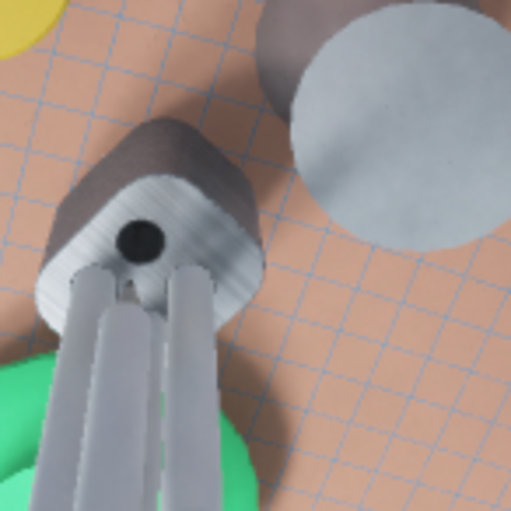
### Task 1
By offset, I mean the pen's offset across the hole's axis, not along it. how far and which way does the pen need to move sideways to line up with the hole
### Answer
1.4 mm right
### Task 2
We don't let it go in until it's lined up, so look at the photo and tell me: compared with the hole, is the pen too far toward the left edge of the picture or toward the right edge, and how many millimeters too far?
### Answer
Toward the left edge, 1.4 mm
